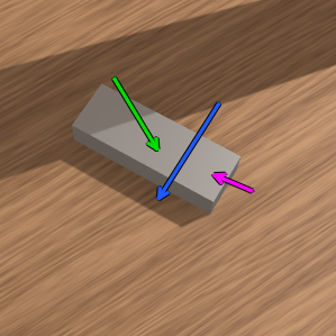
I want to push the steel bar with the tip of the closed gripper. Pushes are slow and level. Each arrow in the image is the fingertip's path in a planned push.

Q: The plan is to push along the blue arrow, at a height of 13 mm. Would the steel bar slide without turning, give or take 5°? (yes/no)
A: no
